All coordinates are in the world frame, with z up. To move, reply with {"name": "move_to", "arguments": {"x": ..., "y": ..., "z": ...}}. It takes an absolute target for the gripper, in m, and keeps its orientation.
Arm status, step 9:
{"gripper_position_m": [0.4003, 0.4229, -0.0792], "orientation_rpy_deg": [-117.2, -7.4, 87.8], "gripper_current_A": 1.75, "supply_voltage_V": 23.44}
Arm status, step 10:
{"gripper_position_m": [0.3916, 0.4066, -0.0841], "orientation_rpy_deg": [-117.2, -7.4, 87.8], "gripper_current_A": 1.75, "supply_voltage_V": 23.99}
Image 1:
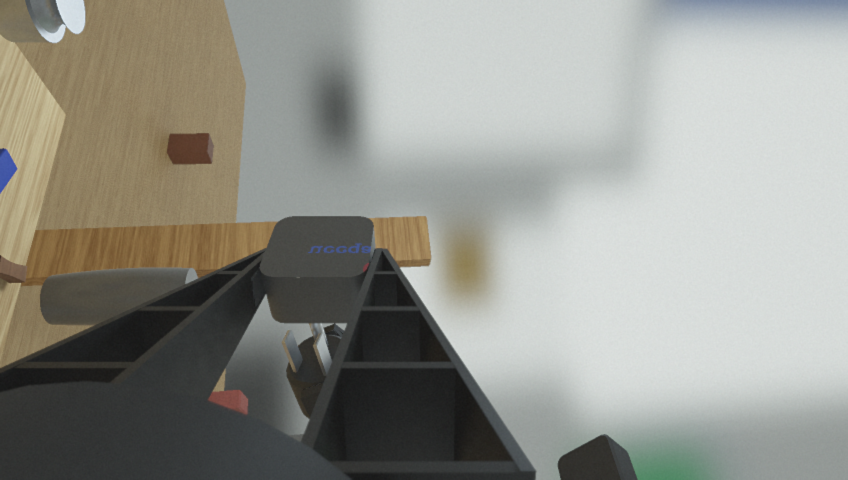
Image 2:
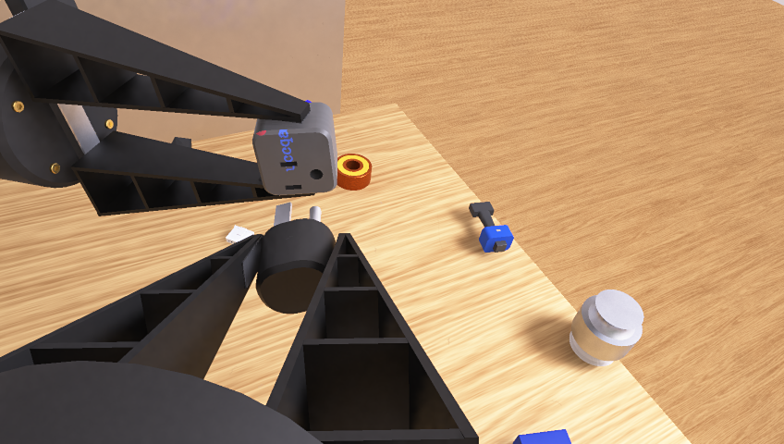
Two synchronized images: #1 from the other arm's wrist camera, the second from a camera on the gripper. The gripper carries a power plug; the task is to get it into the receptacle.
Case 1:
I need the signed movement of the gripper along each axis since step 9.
[-0.0087, -0.0163, -0.0049]
